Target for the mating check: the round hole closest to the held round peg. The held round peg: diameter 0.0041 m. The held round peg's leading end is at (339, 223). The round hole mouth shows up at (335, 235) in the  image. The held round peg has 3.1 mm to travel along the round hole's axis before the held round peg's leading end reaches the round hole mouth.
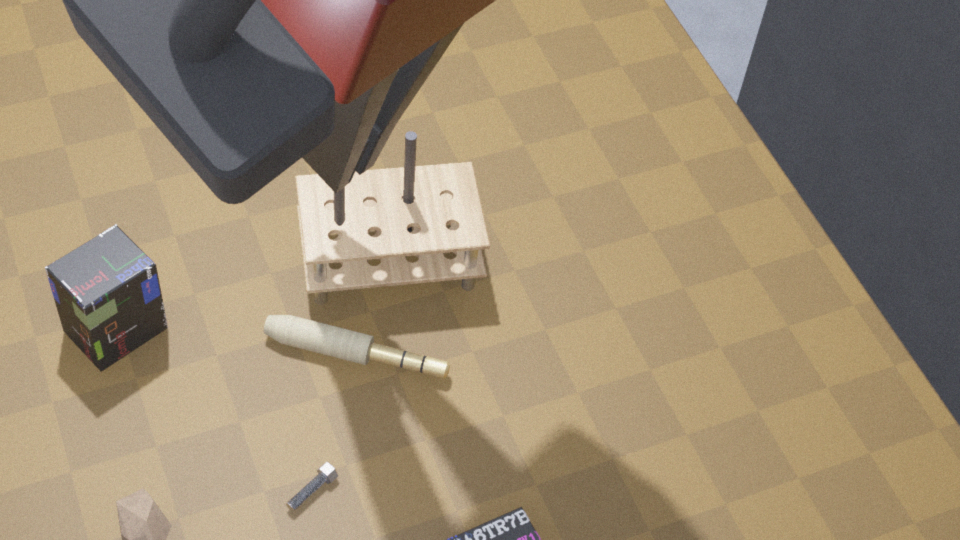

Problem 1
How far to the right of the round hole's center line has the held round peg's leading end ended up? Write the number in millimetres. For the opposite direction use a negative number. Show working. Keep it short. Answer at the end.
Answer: Lower end at (339, 223), round hole at (335, 235)
Gap along the axis ≈ 3.1 mm
Pushed straight in, it lands at (339, 229)
Its miss has a component of 4.9 px right
Scale that way ≈ 2.74 px/mm
Offset = 4.9 / 2.74 = 1.8 mm
Answer: 1.8
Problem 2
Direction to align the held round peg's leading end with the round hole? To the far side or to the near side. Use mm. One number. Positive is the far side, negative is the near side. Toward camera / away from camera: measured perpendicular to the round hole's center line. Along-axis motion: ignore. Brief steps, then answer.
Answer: Lower end at (339, 223), round hole at (335, 235)
Gap along the axis ≈ 3.1 mm
Pushed straight in, it lands at (339, 229)
Its miss has a component of 5.9 px to the far side
Scale that way ≈ 2.12 px/mm
Offset = 5.9 / 2.12 = 2.8 mm
Answer: -2.8
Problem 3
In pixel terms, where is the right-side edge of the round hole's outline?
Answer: (342, 235)
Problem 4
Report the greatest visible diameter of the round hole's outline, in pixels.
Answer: 15 px
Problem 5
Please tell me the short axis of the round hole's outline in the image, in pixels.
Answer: 11 px
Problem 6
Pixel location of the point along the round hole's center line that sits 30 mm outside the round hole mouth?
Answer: (333, 181)
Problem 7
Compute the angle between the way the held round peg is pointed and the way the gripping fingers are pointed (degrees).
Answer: 18°
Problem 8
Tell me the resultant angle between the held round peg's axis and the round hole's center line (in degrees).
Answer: 0°
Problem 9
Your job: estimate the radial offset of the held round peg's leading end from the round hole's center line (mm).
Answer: 3.3 mm
